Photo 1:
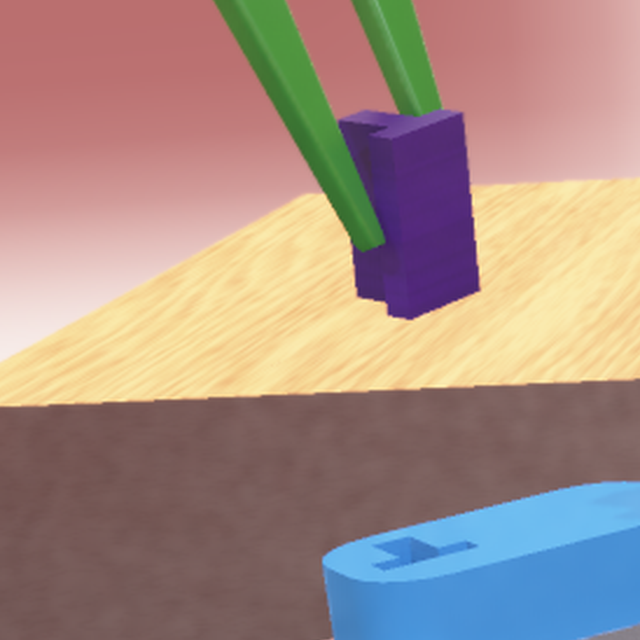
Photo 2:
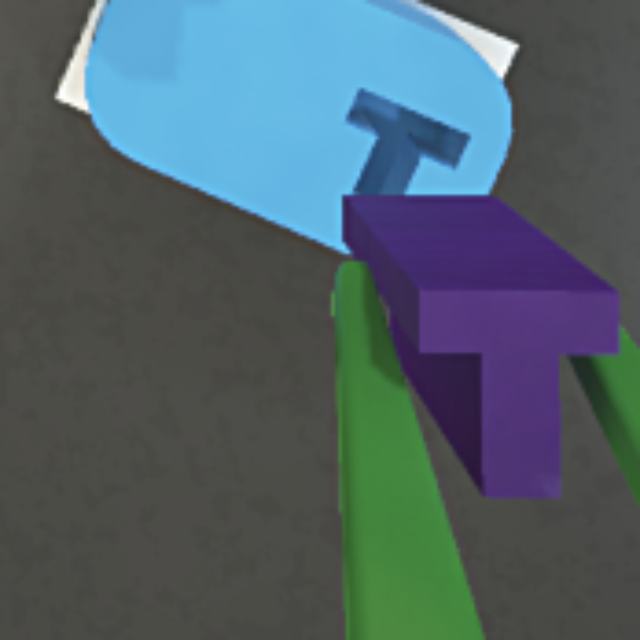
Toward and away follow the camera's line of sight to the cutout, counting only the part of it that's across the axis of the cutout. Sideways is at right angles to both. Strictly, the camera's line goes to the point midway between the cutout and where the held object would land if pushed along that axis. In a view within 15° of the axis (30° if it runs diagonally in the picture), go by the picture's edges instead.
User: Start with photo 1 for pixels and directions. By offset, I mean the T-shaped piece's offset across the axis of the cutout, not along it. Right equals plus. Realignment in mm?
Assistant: -5.5 mm
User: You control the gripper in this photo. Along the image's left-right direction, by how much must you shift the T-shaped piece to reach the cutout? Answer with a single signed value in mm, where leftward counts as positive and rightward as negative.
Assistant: +5.5 mm
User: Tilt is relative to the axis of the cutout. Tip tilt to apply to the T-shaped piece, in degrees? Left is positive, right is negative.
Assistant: -2°
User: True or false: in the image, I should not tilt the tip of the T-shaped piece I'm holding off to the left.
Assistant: True
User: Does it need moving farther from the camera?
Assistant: No.
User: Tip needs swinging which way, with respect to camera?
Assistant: Toward the camera.
